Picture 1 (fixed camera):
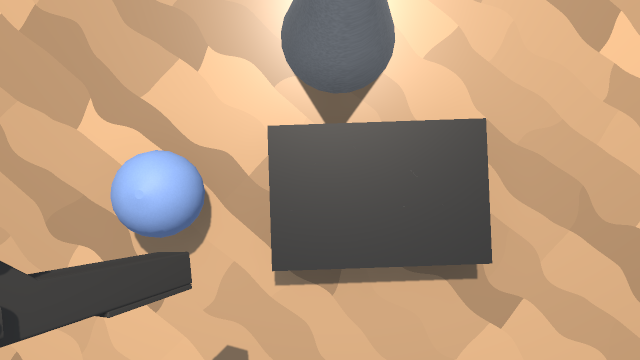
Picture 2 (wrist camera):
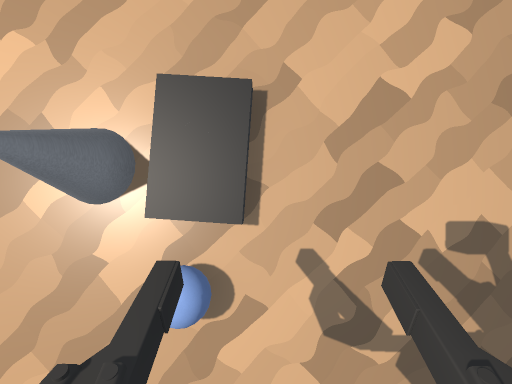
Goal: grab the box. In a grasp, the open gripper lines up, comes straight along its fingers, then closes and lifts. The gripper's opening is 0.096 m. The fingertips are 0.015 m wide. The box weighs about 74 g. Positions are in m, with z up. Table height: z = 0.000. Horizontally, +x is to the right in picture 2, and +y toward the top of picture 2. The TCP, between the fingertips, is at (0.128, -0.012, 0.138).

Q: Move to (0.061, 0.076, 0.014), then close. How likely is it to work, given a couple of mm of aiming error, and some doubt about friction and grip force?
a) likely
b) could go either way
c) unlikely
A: a

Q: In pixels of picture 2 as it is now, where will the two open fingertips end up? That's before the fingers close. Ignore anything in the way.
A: (150, 146) and (252, 145)
